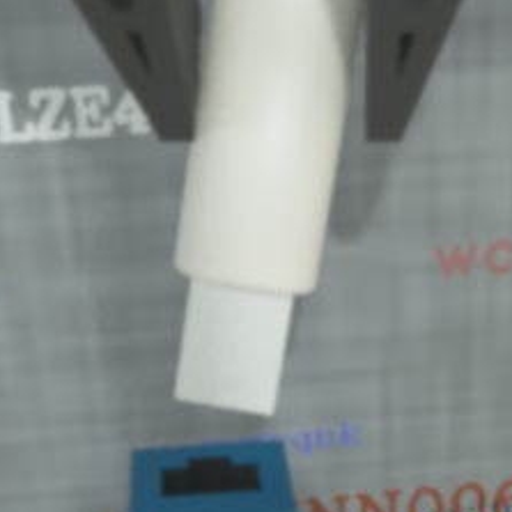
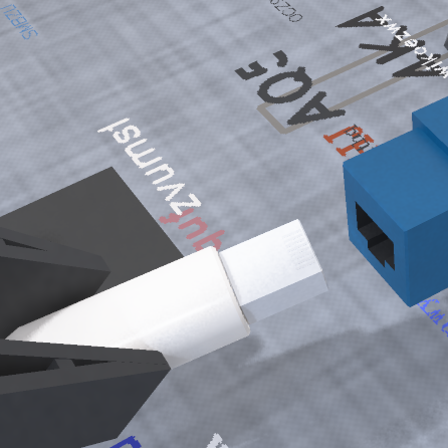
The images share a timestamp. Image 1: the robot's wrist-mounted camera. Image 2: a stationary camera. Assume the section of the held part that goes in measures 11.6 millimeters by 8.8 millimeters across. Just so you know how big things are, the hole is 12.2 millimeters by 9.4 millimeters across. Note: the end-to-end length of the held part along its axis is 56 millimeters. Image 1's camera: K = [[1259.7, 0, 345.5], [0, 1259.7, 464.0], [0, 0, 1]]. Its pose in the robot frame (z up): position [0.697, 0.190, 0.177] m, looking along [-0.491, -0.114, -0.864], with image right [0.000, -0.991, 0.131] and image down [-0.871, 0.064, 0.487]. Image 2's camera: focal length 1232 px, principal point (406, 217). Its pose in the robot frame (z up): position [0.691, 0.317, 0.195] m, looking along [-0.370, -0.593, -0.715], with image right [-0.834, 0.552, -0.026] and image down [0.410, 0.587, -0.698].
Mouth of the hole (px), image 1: (210, 479)
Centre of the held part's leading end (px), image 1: (225, 400)
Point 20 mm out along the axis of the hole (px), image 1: (201, 330)
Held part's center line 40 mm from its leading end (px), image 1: (279, 56)
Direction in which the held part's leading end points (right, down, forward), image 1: [-0.18, 0.93, 0.31]
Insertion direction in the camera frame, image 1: [0.00, 0.87, 0.49]
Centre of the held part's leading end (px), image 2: (314, 254)
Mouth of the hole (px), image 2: (374, 235)
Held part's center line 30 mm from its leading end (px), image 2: (150, 324)
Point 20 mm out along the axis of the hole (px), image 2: (274, 285)
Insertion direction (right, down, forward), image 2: [0.83, -0.41, 0.37]
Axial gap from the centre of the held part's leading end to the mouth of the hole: 11 mm
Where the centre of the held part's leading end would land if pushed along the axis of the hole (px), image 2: (367, 228)
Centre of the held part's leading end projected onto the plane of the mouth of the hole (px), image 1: (229, 478)
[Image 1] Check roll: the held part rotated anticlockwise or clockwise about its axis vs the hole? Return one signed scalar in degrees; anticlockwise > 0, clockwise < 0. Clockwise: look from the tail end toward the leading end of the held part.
-8
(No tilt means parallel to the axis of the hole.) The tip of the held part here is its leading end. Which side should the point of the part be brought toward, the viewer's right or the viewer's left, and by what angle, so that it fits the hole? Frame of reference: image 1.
The viewer's right, 12°
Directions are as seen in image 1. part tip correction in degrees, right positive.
12
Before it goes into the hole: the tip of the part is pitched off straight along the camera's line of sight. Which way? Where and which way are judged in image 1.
Toward the lens
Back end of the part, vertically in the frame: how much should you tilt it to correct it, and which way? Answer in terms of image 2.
3°, down
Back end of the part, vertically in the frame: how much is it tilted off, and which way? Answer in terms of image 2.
3°, up
